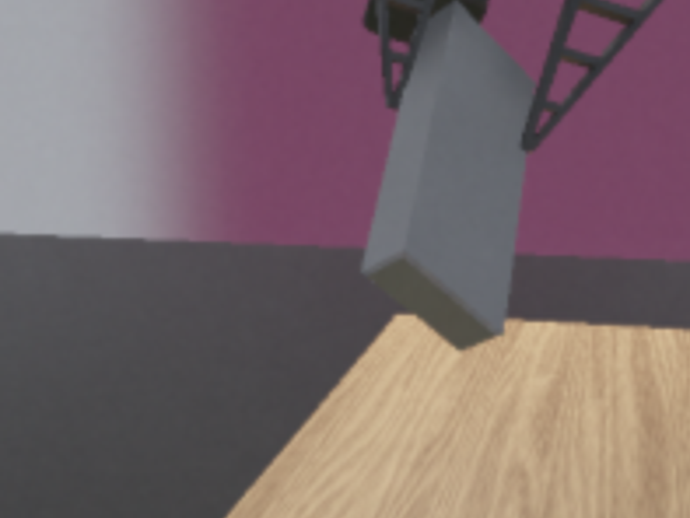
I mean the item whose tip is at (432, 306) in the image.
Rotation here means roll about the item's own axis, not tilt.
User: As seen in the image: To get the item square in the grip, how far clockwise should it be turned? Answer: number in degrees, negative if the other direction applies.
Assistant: -31

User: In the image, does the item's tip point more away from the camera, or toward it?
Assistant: Toward
